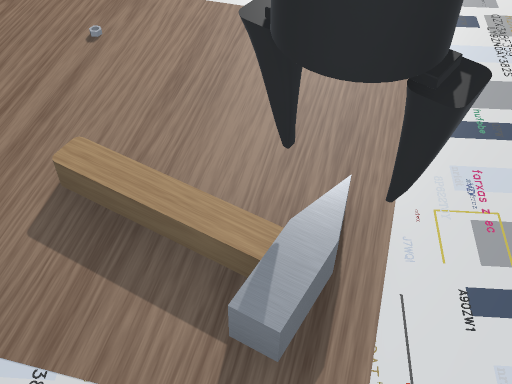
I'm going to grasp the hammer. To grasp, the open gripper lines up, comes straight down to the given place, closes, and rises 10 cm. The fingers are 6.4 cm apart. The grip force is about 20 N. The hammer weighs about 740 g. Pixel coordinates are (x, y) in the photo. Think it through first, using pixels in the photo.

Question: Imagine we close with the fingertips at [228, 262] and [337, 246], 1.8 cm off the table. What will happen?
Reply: Way in: a finger hits the hammer at [338, 228].
Answer: A finger hits the hammer on the way in.
